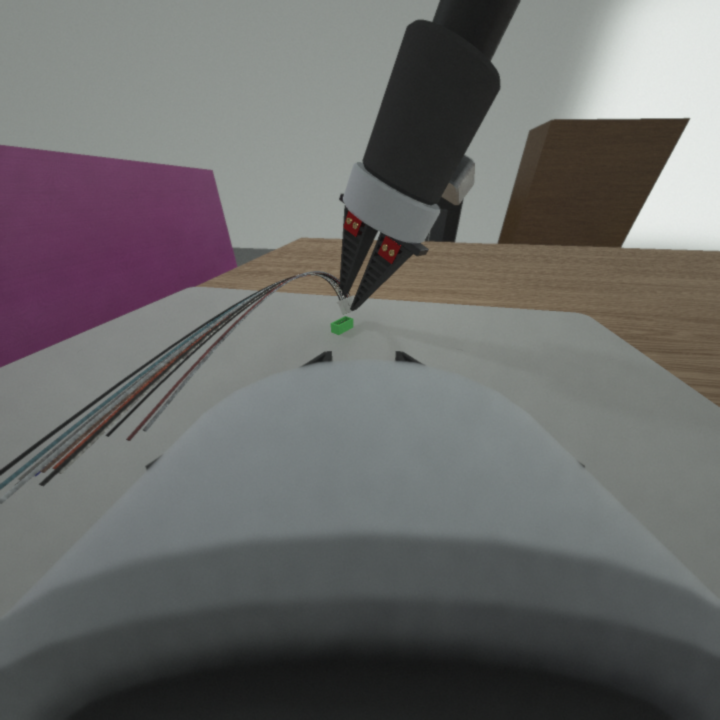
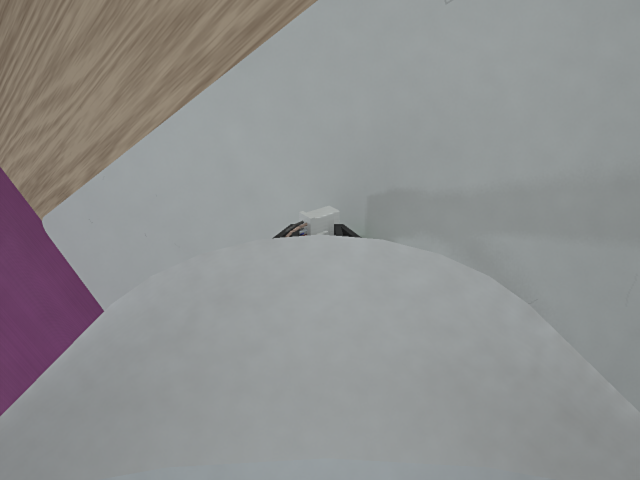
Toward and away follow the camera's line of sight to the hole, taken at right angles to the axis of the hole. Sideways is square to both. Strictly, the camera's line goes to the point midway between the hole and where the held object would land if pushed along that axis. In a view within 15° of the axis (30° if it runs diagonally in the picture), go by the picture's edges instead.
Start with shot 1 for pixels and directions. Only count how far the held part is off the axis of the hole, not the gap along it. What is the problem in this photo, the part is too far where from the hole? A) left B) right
B
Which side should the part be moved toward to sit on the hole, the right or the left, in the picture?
left
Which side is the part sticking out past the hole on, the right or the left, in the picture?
right
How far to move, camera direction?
20 mm toward the camera.
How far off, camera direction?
20 mm too far from the camera.
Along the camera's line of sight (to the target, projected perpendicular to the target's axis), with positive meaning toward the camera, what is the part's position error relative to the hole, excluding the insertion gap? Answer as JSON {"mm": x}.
{"mm": -20}
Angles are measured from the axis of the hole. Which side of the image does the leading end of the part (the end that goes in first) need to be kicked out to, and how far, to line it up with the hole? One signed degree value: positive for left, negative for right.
20°
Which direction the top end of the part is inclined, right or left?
It is inclined to the left.
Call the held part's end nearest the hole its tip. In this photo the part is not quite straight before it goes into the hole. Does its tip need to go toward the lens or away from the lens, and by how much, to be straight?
Away from the lens, 20°
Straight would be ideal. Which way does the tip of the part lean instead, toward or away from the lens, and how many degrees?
Toward the lens, 20°
